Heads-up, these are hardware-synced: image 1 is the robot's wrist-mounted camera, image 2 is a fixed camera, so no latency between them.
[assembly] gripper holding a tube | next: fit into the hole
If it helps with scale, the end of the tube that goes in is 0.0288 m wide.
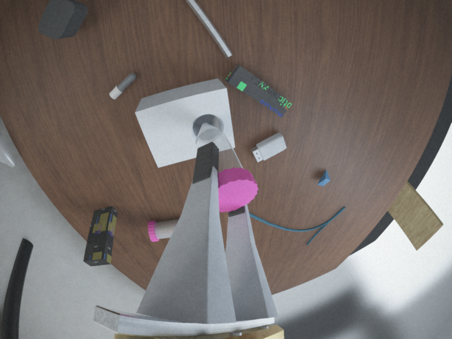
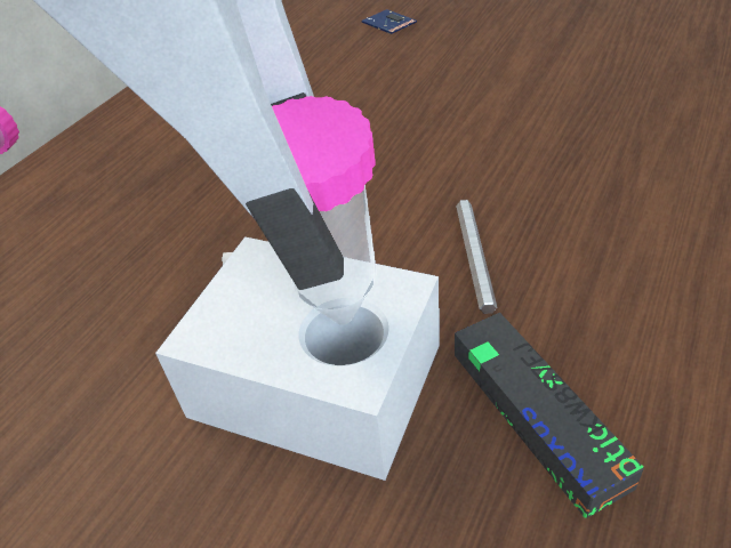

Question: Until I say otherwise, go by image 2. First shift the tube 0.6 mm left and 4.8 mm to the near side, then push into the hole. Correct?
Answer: Not yet. Swing the tube's tail end 8 degrees to the far side, pivoting on its tip. Then make that move, and guide it straight in.
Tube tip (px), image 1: (205, 126)
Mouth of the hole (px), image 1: (207, 128)
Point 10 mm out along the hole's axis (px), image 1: (209, 133)
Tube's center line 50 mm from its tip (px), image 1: (218, 160)
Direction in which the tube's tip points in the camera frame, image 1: [-0.29, -0.71, 0.64]
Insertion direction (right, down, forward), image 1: [-0.23, -0.62, 0.75]
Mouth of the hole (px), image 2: (343, 330)
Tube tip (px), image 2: (343, 316)
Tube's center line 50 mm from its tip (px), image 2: (324, 227)
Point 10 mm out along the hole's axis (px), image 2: (340, 311)
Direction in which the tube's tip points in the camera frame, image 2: [0.09, 0.61, 0.79]
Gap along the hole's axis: 2.1 mm
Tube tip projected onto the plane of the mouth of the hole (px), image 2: (343, 320)
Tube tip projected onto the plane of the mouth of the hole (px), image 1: (204, 125)

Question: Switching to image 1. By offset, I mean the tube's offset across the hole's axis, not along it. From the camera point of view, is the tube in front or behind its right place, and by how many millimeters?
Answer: In front, 4.6 mm

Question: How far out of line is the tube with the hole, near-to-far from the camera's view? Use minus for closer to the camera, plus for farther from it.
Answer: -4.6 mm
